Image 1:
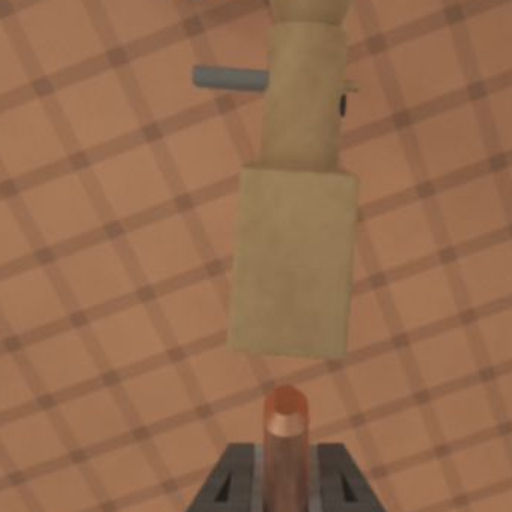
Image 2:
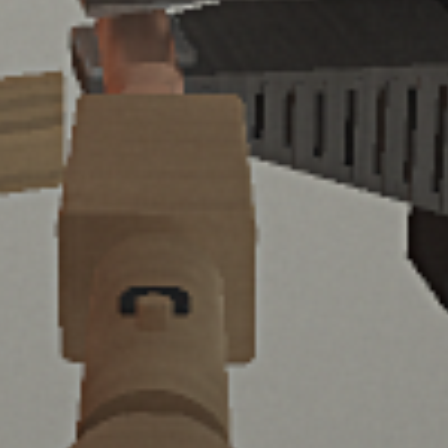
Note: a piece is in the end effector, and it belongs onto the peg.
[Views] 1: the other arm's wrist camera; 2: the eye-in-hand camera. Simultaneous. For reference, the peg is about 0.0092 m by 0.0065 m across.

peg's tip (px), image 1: (286, 399)
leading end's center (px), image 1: (286, 324)
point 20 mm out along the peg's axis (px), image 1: (286, 266)
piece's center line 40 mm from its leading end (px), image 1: (307, 40)
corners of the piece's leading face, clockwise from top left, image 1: (240, 296), (331, 303), (347, 361), (225, 352)
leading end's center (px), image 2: (160, 156)
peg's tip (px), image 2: (146, 96)
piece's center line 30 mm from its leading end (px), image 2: (155, 352)
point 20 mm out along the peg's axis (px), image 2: (168, 207)
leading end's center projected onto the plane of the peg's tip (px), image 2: (147, 96)
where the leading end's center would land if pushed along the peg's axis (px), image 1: (286, 400)
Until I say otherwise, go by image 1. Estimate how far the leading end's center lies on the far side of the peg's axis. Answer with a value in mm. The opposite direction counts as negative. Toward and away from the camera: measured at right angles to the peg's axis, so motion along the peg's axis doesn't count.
-0.2
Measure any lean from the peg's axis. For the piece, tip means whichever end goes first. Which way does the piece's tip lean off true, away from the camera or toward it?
Toward
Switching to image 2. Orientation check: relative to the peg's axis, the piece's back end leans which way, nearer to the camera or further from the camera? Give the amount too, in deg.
nearer, 6 degrees
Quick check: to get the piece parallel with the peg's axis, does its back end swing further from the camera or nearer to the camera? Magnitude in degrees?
further, 6 degrees
